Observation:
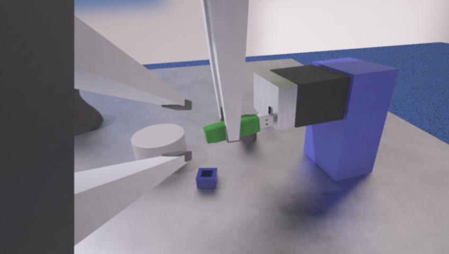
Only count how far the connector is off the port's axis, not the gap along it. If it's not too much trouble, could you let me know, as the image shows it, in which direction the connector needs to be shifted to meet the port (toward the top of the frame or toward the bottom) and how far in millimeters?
Toward the top of the frame, 6.2 mm
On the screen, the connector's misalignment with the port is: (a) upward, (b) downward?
(b) downward
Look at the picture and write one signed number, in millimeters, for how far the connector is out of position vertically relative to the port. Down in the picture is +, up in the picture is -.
+6.2 mm
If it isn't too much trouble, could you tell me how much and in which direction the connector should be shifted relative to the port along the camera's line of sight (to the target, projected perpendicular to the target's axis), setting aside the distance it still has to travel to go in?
4.2 mm away from the camera
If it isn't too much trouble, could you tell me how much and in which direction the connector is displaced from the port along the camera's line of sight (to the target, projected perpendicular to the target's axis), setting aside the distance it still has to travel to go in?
4.2 mm toward the camera
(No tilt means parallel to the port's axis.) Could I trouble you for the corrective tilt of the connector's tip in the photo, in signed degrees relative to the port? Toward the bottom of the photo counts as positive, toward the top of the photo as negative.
+4°
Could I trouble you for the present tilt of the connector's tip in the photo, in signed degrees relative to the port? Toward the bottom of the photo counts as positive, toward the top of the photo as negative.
-4°
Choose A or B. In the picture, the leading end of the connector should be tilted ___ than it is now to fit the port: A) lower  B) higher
A
